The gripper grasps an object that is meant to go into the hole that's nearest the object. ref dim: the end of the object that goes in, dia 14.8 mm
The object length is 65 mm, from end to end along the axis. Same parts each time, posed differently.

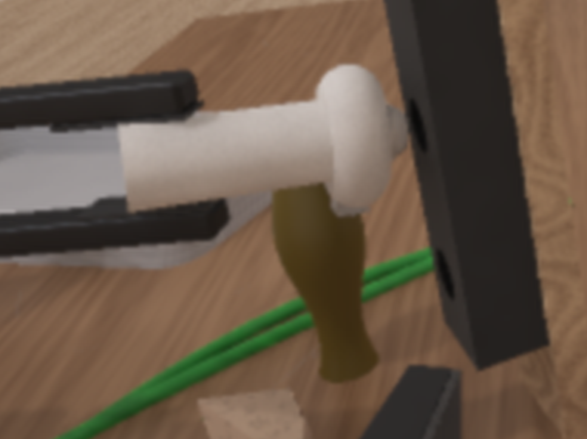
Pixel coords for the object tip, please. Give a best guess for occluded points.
[403, 129]
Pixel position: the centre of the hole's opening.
[418, 125]
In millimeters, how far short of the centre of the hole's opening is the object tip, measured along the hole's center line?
4.0 mm

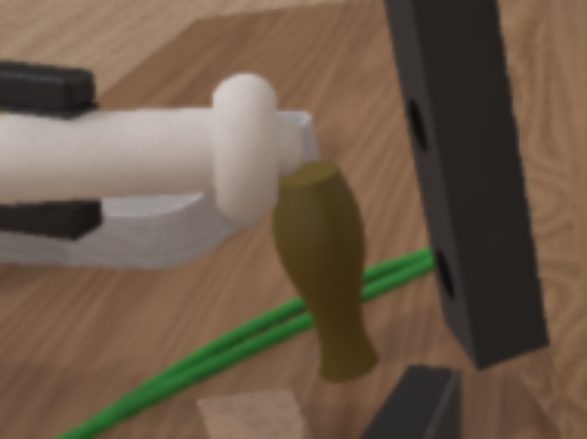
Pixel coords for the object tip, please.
[301, 146]
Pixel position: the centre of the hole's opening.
[418, 125]
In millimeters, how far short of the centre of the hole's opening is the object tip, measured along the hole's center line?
29.4 mm

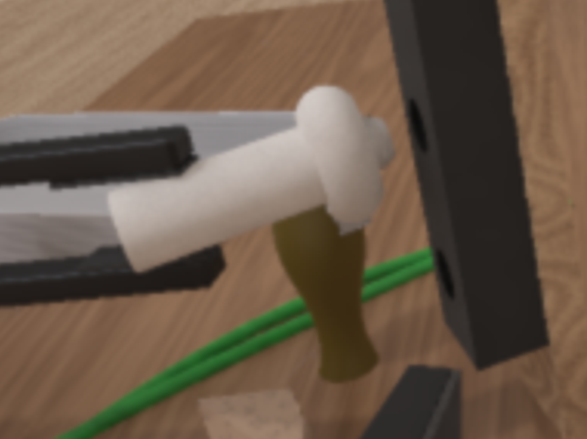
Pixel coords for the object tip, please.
[388, 137]
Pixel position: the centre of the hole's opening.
[418, 125]
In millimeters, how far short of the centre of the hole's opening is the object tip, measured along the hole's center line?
7.7 mm

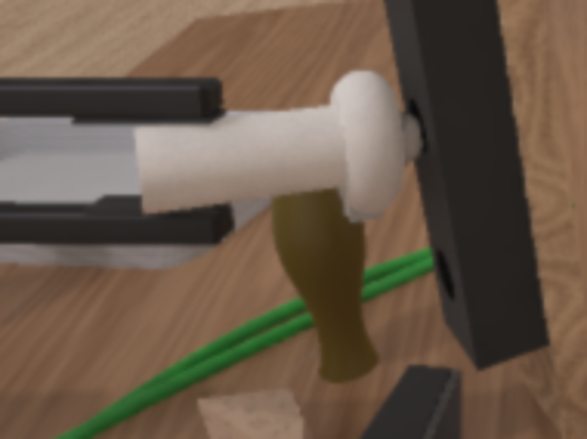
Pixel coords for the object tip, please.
[415, 136]
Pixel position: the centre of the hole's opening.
[418, 125]
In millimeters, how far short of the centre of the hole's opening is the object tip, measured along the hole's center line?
1.2 mm

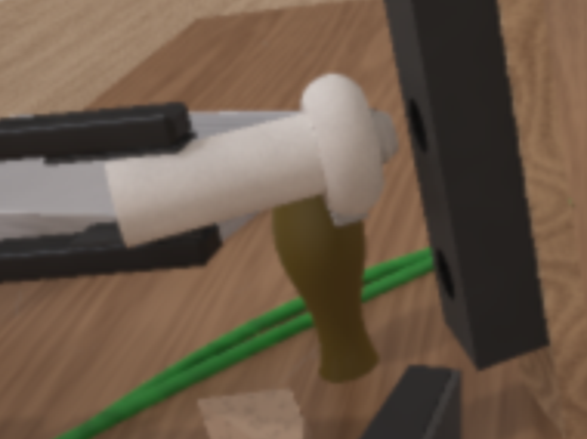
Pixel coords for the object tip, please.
[392, 132]
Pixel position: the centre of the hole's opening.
[418, 125]
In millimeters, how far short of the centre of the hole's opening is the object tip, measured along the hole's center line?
6.9 mm

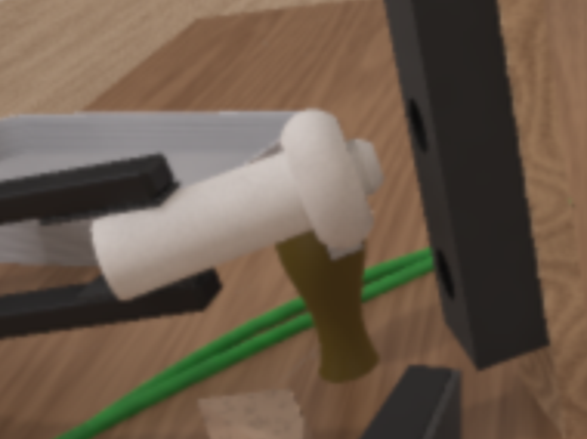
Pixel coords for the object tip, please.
[377, 161]
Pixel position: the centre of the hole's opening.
[418, 125]
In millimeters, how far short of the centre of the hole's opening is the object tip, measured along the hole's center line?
12.6 mm
